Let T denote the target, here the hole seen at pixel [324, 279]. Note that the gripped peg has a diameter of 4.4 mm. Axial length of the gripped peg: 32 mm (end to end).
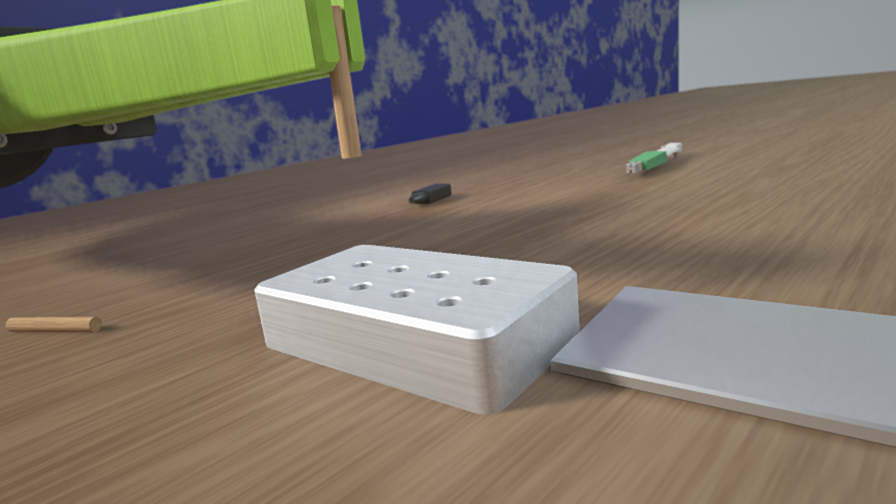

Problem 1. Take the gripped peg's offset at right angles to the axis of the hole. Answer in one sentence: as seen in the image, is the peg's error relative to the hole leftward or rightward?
Its error is rightward.
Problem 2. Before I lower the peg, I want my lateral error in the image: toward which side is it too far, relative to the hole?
The right.
